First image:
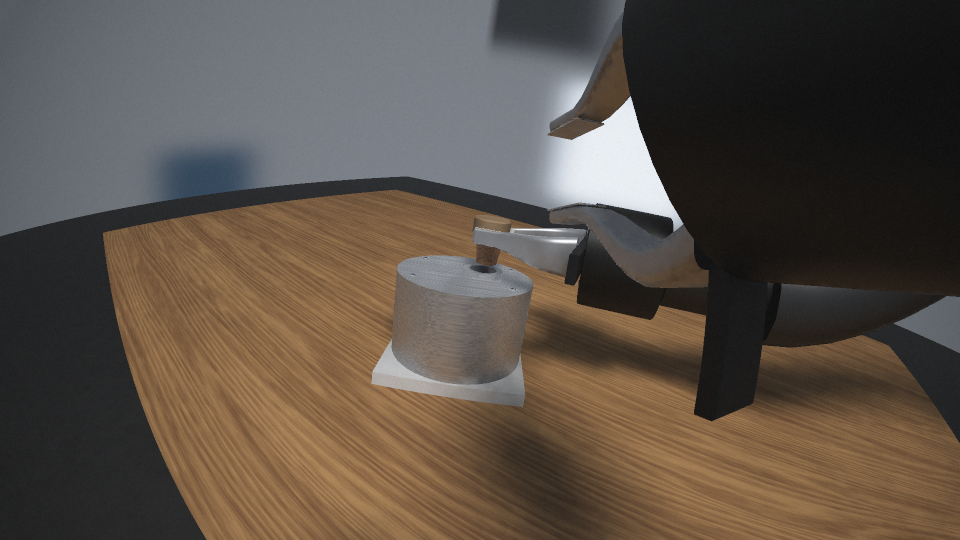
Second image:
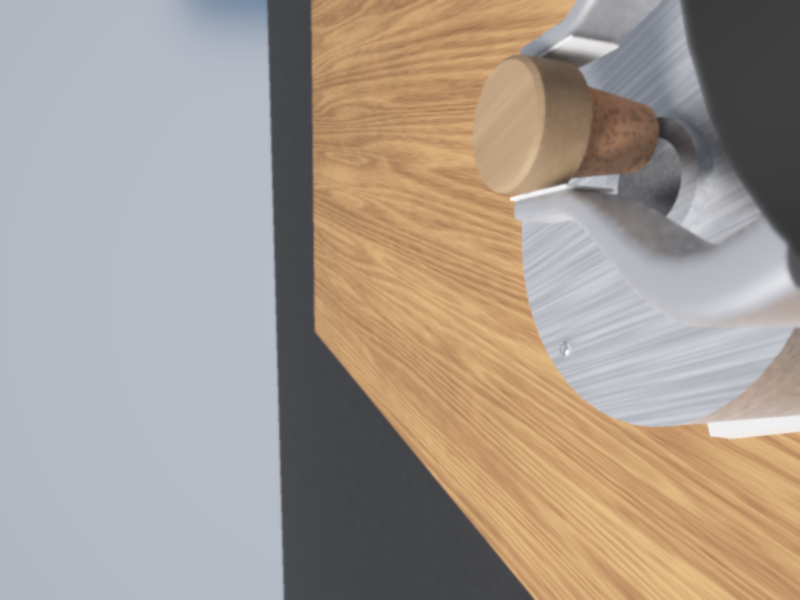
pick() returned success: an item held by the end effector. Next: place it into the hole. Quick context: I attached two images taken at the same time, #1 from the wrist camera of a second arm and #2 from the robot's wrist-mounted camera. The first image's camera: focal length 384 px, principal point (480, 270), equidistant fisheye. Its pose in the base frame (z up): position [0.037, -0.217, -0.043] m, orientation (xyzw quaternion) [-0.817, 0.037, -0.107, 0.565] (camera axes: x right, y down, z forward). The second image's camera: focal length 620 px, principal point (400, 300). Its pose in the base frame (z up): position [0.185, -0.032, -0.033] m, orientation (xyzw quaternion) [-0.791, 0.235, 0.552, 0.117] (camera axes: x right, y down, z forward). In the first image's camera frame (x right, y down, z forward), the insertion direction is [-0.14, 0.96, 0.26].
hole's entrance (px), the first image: (483, 269)
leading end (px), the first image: (486, 262)
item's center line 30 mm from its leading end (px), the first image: (492, 223)
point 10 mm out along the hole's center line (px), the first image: (484, 255)
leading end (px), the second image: (633, 138)
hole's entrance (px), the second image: (647, 183)
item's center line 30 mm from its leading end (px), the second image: (519, 126)
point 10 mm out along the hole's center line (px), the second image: (610, 180)
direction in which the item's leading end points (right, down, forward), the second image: [0.93, -0.01, 0.36]
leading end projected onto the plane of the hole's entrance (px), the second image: (643, 140)
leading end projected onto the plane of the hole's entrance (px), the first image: (485, 266)
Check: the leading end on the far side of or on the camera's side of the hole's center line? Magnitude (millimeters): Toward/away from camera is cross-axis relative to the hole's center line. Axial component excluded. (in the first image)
far side, 10 mm
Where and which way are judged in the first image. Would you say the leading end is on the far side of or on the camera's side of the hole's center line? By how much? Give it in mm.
far side, 10 mm
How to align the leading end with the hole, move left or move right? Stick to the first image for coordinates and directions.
left
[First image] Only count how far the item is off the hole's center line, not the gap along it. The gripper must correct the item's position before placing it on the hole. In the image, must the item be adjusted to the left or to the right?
To the left
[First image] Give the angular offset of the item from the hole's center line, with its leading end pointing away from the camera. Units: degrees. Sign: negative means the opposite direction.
+1
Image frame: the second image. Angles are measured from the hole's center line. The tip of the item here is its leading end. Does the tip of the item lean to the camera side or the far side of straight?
It leans to the far side, by 2°.
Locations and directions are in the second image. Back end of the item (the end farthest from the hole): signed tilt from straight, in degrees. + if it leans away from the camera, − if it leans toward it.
-2°
